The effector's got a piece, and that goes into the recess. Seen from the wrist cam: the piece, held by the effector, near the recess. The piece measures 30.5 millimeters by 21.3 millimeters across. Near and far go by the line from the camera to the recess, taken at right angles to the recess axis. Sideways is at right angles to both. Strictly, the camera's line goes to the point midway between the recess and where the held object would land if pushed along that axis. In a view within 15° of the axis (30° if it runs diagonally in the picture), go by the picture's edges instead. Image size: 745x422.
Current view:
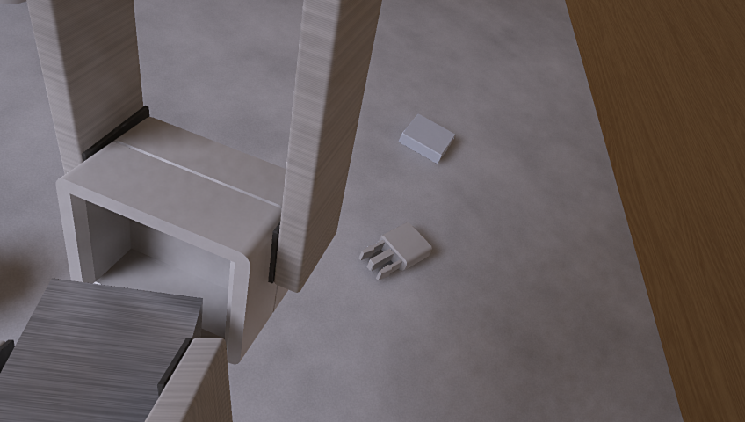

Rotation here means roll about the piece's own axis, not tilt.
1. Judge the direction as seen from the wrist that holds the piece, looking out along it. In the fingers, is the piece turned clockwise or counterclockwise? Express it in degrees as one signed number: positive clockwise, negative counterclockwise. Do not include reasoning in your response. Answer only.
12.7

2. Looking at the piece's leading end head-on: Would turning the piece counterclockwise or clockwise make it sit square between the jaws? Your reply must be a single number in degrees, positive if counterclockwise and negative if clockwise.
-12.7

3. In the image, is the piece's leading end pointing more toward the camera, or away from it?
away

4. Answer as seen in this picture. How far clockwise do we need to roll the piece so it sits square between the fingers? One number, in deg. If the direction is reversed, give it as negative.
-12.7

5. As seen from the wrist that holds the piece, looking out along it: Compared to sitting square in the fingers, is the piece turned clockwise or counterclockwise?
clockwise
